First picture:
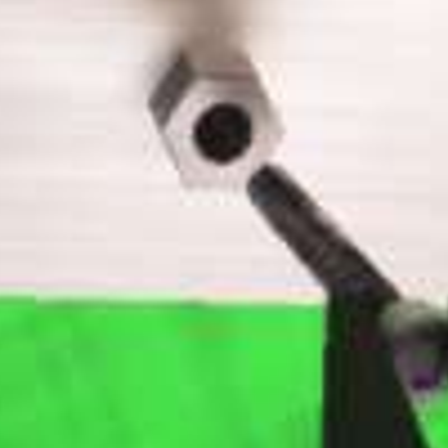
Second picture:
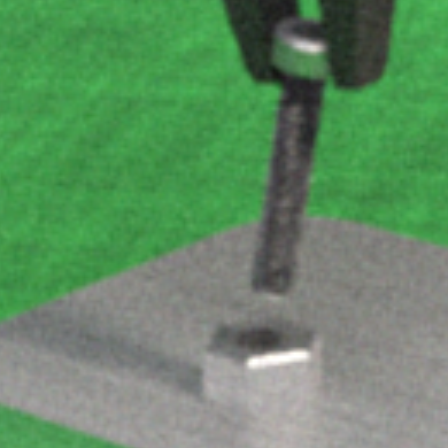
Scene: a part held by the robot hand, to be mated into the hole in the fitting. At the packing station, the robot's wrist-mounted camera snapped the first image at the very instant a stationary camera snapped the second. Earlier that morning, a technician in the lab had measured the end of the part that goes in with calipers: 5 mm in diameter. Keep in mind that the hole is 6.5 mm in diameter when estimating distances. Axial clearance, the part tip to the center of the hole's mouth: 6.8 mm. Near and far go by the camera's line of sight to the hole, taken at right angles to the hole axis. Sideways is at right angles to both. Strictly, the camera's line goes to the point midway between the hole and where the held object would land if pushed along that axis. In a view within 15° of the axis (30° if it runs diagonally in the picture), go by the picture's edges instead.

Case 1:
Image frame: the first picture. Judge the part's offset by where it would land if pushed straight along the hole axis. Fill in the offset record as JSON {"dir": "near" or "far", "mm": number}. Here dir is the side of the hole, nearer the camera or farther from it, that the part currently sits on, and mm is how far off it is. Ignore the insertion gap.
{"dir": "far", "mm": 3.0}
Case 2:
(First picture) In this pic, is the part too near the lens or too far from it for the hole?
Too far
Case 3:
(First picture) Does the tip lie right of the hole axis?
Yes
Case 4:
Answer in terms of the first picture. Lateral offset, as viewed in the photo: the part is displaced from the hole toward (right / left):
Right
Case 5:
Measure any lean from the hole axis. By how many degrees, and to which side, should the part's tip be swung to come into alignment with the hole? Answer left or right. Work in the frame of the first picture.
11 degrees, right
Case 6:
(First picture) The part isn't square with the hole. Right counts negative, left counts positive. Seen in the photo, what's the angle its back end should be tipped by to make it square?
11°
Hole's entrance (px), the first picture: [223, 133]
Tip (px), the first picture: [267, 185]
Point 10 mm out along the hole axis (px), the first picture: [246, 184]
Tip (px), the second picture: [271, 290]
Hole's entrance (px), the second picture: [261, 338]
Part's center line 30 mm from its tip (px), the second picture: [311, 31]
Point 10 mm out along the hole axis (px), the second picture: [259, 251]
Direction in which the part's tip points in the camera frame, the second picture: [-0.12, 0.78, 0.62]
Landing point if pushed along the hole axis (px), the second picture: [272, 349]
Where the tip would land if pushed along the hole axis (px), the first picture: [251, 150]
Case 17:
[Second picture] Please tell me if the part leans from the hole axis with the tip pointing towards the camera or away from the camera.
Away
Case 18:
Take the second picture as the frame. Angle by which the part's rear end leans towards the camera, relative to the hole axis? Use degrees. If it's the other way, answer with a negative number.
7
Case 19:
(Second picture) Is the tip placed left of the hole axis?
No
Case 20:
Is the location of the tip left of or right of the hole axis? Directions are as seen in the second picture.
Right
